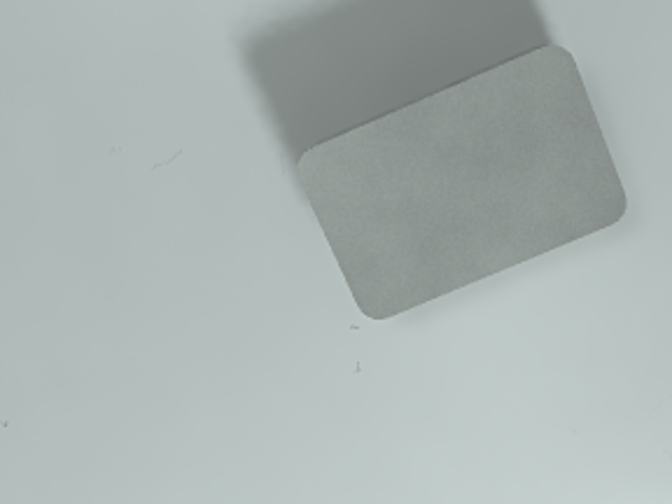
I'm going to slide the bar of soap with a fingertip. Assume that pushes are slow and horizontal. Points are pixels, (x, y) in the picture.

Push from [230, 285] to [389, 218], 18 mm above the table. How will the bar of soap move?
It slides along with almost no turn.
